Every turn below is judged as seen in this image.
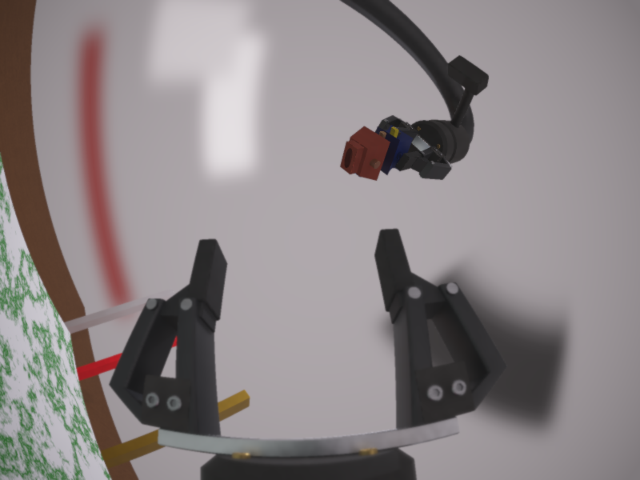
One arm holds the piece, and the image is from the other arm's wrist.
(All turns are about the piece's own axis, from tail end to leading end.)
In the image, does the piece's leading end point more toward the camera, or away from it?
Toward

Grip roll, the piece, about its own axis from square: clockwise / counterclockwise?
Counterclockwise
